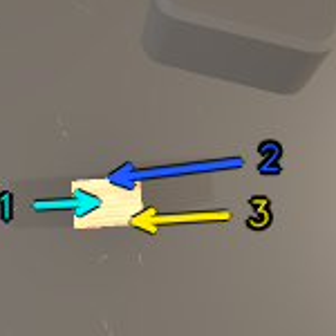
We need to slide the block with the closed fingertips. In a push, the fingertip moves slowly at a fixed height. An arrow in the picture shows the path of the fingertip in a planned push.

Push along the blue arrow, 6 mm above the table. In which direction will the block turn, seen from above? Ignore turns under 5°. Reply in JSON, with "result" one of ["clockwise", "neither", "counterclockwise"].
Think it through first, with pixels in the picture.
The push goes from [239, 162] to [112, 178].
In the picture, it goes mostly left.
The center of mass is at [106, 202].
The push's line passes above the center of mass.
Pushing left, above the center of mass, turns it counterclockwise.
Answer: {"result": "counterclockwise"}
